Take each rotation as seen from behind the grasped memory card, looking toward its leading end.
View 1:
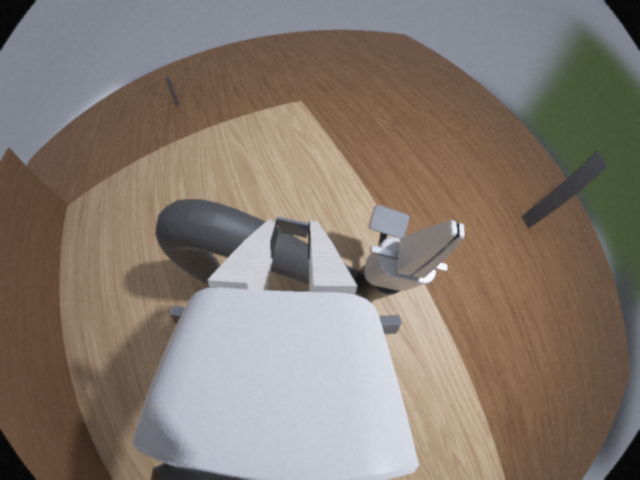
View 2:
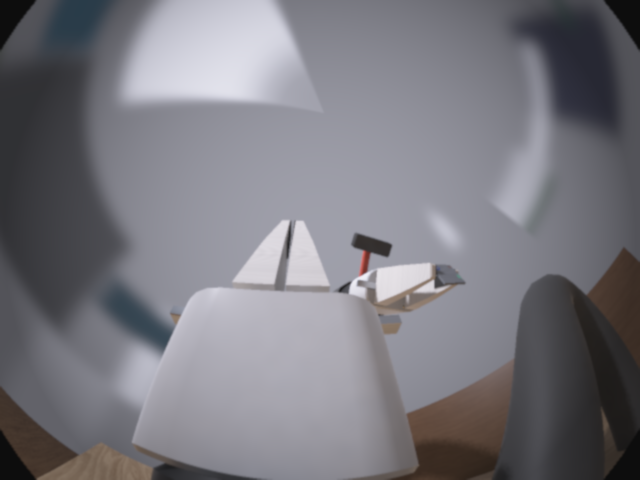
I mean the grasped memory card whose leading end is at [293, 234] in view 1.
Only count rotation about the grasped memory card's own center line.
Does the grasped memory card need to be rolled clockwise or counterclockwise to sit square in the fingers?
counterclockwise
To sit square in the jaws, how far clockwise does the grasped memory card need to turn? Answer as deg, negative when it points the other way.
-11
